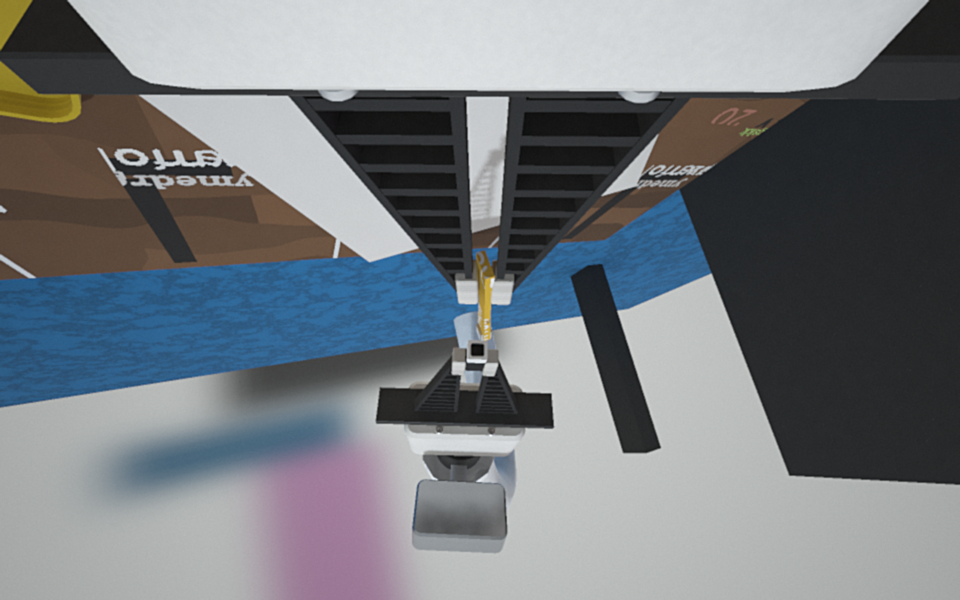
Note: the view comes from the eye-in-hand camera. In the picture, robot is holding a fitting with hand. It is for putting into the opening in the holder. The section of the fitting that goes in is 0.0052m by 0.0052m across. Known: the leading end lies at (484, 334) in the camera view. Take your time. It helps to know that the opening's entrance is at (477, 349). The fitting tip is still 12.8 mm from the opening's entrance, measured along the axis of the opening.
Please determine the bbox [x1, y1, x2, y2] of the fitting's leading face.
[476, 326, 491, 341]
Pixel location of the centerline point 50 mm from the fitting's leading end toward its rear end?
(484, 285)
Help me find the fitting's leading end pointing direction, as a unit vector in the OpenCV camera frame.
[0.01, 0.38, 0.93]
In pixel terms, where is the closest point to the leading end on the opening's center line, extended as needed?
(479, 341)
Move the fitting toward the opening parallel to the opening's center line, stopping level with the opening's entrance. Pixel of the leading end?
(481, 342)
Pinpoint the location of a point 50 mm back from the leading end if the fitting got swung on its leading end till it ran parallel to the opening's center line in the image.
(497, 286)
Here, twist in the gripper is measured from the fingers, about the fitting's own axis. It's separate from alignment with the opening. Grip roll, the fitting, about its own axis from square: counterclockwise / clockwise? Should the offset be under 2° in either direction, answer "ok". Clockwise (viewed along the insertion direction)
Counterclockwise
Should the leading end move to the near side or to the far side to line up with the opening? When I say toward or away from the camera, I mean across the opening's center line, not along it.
Near side
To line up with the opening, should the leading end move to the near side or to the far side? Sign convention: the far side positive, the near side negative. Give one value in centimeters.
-0.4
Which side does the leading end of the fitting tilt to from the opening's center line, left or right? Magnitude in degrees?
Right, 5°
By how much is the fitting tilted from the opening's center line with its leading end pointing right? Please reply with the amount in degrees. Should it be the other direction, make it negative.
5
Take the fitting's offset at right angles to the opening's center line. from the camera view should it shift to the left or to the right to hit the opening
to the left
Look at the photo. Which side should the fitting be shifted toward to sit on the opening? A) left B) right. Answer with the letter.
A
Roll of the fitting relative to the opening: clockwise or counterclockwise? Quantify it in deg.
Counterclockwise, 19°
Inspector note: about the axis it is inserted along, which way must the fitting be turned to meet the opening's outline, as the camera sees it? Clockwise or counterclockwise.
clockwise
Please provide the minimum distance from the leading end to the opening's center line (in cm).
0.4 cm
